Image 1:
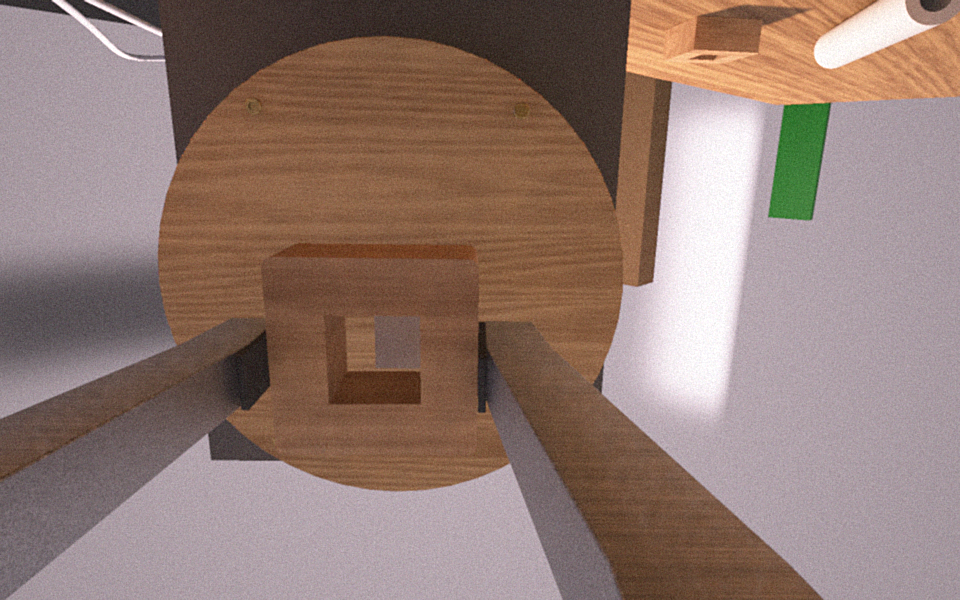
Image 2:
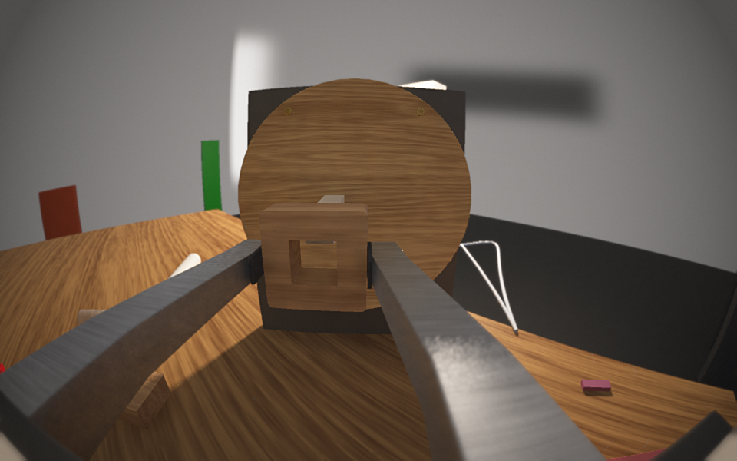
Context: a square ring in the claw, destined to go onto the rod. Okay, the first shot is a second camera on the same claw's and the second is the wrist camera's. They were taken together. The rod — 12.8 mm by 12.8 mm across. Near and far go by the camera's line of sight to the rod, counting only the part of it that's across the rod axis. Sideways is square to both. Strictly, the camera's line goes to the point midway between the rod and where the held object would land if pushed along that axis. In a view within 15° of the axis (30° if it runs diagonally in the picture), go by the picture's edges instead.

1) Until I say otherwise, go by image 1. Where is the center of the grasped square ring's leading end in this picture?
(386, 333)
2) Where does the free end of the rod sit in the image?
(402, 342)
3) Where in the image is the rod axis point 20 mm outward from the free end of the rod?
(389, 375)
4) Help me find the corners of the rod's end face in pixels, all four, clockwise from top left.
(374, 315), (429, 316), (430, 368), (375, 368)
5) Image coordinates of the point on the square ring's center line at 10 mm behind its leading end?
(379, 348)
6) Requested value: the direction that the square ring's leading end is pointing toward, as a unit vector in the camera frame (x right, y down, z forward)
[-0.02, -0.24, 0.97]
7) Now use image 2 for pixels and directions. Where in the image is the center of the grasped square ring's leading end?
(320, 248)
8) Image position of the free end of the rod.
(319, 229)
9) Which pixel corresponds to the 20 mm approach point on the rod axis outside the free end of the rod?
(310, 243)
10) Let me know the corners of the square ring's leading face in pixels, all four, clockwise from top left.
(273, 202), (368, 203), (366, 291), (280, 288)
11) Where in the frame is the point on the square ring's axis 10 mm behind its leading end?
(316, 257)
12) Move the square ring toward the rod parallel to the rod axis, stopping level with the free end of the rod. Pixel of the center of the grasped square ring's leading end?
(323, 241)
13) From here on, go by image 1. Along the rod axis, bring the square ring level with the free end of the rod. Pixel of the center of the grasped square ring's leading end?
(393, 320)
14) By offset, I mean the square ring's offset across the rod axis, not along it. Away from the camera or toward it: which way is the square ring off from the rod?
toward
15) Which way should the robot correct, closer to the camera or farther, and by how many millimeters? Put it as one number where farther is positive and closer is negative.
+4.2 mm
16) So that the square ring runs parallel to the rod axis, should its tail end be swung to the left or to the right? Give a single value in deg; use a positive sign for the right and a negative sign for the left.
-1
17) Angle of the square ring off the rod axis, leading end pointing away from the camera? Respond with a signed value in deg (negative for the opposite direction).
1
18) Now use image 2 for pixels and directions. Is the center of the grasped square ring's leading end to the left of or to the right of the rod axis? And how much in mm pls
right, 4.4 mm
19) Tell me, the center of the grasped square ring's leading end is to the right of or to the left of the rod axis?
right
